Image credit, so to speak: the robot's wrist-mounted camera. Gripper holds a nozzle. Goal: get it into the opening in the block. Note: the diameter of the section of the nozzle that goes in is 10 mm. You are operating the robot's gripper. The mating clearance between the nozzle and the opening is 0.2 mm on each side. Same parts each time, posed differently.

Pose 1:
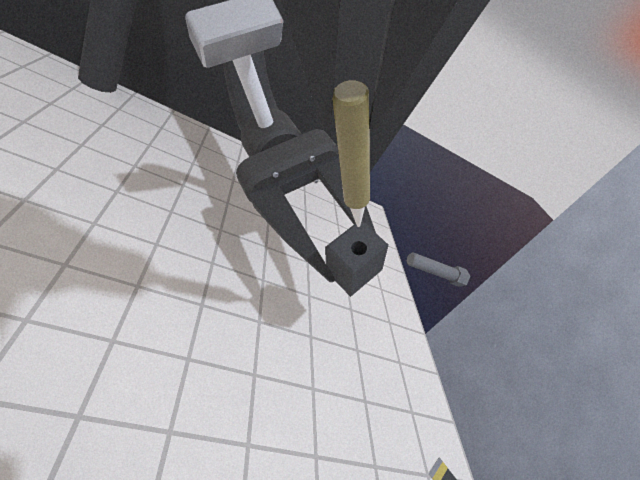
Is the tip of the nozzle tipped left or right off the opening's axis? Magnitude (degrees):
5 degrees right

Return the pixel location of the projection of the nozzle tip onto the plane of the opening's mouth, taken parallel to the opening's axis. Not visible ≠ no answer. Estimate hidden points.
(356, 246)

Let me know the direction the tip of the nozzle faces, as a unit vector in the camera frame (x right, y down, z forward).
[0.12, 0.49, 0.86]

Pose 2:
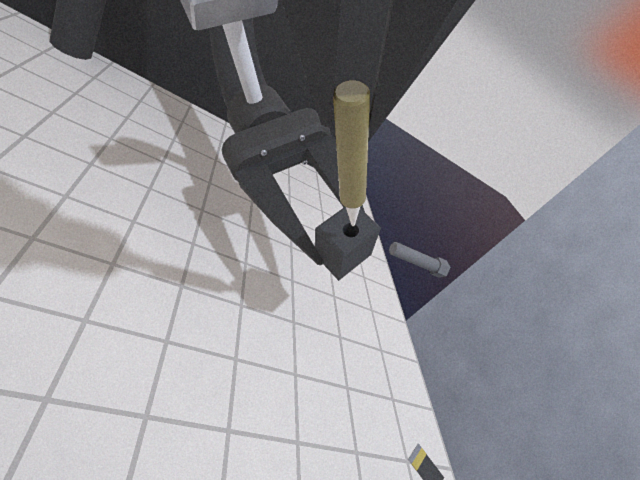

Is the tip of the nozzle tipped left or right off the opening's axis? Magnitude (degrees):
7 degrees right

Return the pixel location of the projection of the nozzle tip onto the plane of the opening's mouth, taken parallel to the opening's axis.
(350, 236)

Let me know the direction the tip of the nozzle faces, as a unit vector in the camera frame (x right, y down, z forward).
[0.08, 0.48, 0.87]

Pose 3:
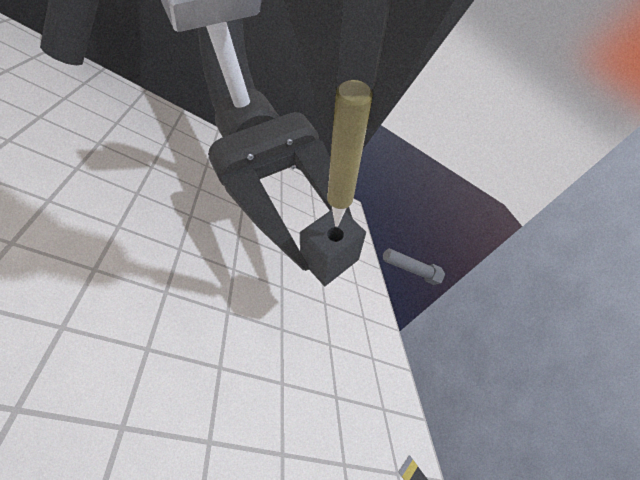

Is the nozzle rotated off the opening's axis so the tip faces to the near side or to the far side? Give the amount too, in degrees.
0 degrees

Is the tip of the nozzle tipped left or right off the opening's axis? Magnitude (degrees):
0 degrees

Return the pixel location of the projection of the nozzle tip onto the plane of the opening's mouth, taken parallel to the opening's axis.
(335, 234)

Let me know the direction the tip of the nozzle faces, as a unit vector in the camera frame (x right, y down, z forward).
[-0.03, 0.49, 0.87]

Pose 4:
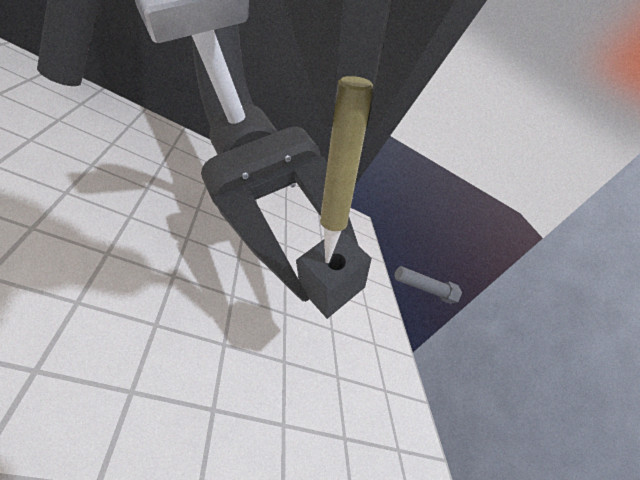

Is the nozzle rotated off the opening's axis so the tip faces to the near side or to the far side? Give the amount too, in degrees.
19 degrees to the near side

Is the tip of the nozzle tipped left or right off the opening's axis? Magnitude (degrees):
6 degrees left

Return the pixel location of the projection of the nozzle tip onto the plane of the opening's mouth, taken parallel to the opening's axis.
(327, 262)

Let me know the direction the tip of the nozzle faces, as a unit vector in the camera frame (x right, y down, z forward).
[-0.10, 0.76, 0.65]

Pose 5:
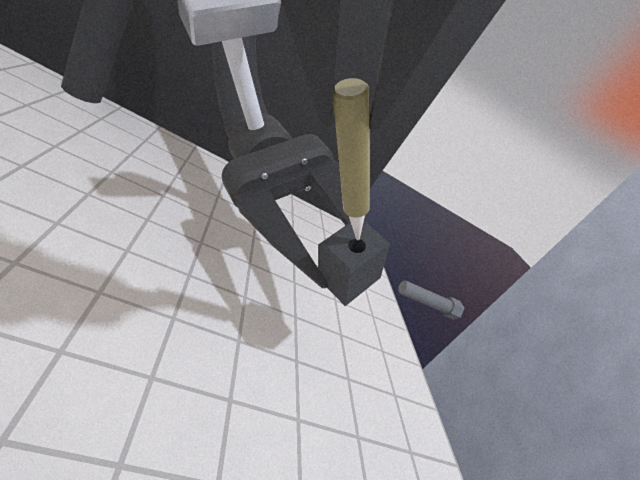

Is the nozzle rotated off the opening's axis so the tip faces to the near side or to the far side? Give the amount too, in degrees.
1 degree to the far side

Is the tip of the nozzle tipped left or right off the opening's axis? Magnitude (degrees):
7 degrees right

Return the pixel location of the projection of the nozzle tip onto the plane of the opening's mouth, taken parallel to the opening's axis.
(357, 241)

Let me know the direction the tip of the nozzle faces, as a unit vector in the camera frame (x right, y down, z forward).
[0.11, 0.59, 0.80]

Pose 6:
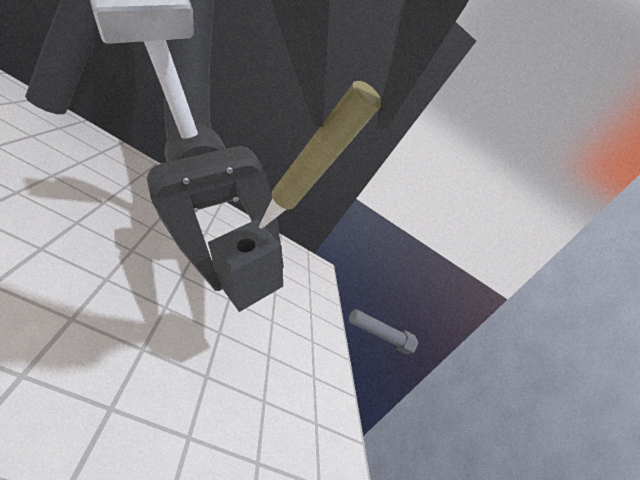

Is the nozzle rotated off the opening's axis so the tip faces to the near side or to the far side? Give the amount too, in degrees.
11 degrees to the far side

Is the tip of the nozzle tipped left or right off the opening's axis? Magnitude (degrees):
28 degrees left

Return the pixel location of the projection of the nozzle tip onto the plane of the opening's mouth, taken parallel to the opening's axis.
(261, 239)

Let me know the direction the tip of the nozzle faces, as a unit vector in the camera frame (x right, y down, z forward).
[-0.54, 0.51, 0.67]

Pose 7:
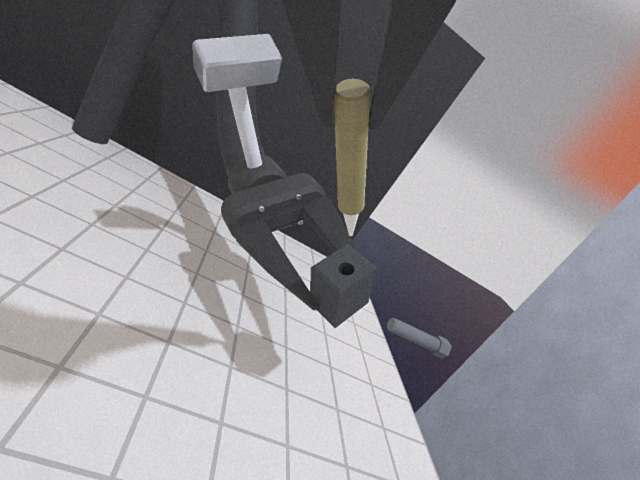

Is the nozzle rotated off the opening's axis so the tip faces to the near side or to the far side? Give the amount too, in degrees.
10 degrees to the far side

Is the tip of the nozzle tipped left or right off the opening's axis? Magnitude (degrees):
4 degrees right

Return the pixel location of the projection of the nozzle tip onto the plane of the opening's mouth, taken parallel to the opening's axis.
(346, 264)

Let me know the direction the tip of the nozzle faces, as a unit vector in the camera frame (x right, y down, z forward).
[0.06, 0.56, 0.83]

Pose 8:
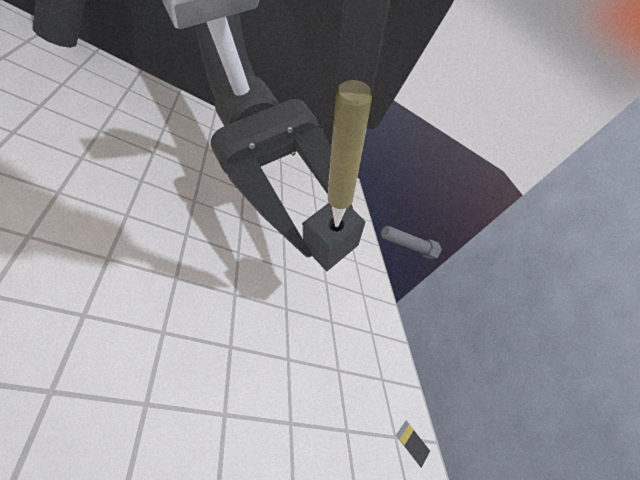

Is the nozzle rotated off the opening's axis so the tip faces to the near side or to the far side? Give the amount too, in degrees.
5 degrees to the near side

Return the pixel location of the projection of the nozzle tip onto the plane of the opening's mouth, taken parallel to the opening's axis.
(334, 239)

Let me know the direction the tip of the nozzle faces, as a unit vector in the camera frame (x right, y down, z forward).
[-0.03, 0.49, 0.87]
